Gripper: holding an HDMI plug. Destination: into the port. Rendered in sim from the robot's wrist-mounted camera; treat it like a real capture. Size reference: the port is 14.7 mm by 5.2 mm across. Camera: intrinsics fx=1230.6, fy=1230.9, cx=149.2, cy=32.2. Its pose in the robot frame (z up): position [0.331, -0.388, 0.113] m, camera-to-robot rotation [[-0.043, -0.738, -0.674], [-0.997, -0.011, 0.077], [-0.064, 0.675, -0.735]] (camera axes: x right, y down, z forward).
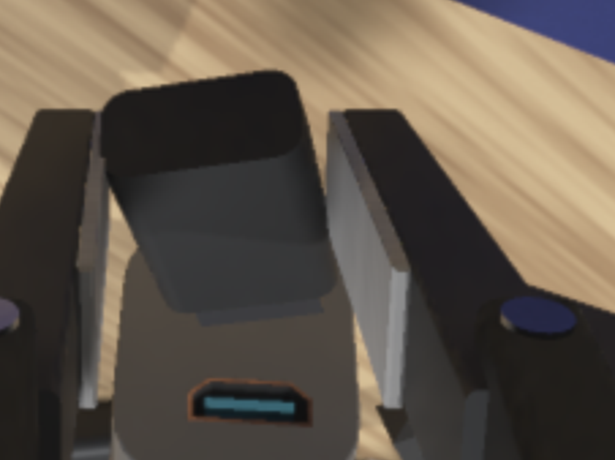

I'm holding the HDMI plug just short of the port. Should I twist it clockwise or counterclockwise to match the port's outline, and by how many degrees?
Clockwise, 4 degrees.
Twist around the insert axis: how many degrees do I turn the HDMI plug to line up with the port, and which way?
4°, clockwise
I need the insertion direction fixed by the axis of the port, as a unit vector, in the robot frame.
[-1.00, 0.04, 0.00]
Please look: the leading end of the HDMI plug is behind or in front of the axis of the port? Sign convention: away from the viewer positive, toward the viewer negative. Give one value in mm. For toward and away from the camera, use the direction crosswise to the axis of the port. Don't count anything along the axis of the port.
0.1
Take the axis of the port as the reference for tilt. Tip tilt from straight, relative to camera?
11° away from the camera.
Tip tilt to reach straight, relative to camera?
11° toward the camera.
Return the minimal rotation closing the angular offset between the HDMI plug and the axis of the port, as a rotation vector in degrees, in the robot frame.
[0, 10, -12]
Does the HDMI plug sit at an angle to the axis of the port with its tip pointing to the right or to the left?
Right
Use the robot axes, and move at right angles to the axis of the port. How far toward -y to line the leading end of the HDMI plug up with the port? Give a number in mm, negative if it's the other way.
0.0
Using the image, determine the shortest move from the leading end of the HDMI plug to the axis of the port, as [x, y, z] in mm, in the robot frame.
[0.0, 0.0, 0.1]
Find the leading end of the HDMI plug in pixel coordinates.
(260,302)
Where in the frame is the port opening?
(250,401)
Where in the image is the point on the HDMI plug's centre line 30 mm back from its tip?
(214,166)
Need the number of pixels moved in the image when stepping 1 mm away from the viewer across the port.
7.1
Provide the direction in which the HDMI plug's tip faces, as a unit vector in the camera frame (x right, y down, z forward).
[0.22, 0.60, 0.77]
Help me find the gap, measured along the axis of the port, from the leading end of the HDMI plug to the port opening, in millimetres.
21.1 mm
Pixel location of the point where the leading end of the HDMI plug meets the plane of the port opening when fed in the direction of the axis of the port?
(250,401)
